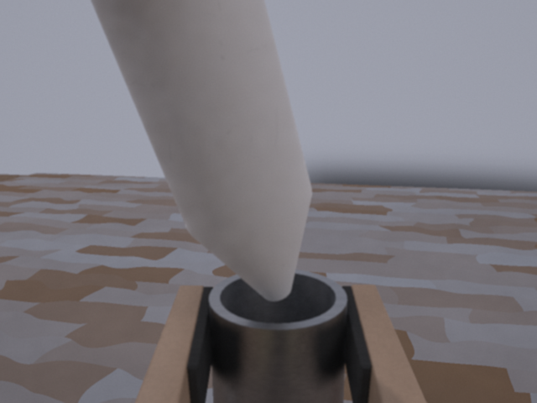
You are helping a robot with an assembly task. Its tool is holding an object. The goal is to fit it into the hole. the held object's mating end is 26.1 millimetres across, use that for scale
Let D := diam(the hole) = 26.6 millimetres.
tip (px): (277, 290)
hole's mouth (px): (277, 294)
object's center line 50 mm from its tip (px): (206, 77)
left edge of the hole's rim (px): (220, 295)
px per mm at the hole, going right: 4.3
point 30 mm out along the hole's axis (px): (277, 166)
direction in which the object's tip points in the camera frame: [0.25, 0.83, 0.50]
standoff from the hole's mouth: 2.3 mm
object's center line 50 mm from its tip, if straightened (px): (276, 58)
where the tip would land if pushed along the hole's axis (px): (277, 300)

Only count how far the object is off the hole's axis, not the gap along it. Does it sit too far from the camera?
No.

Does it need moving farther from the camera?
Yes.

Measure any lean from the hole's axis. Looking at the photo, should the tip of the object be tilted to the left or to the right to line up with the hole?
To the left.

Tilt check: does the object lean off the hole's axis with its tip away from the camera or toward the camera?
away

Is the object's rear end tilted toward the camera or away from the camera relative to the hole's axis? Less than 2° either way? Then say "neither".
toward
